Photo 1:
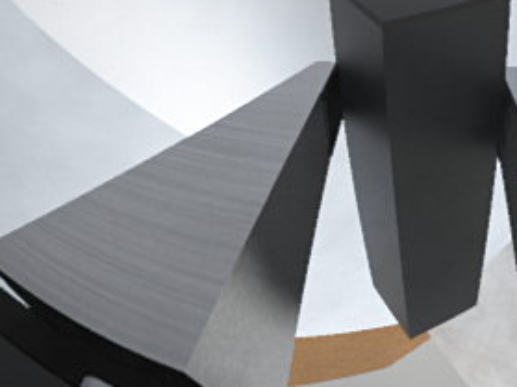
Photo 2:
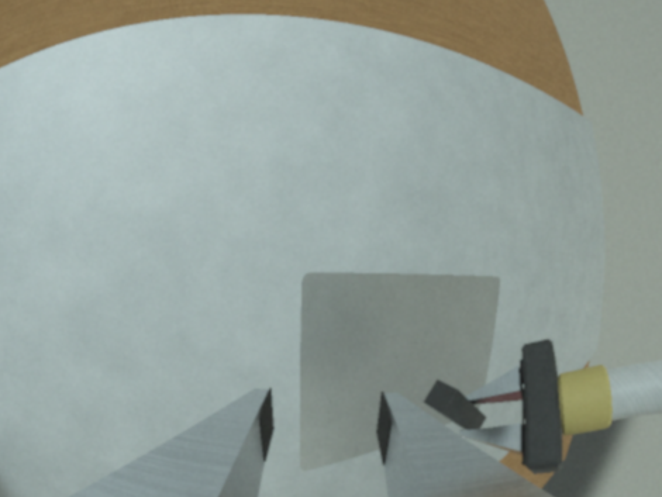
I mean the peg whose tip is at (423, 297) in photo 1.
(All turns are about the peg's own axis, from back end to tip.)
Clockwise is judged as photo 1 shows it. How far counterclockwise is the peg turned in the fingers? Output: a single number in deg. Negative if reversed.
+31
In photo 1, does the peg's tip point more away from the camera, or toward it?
away
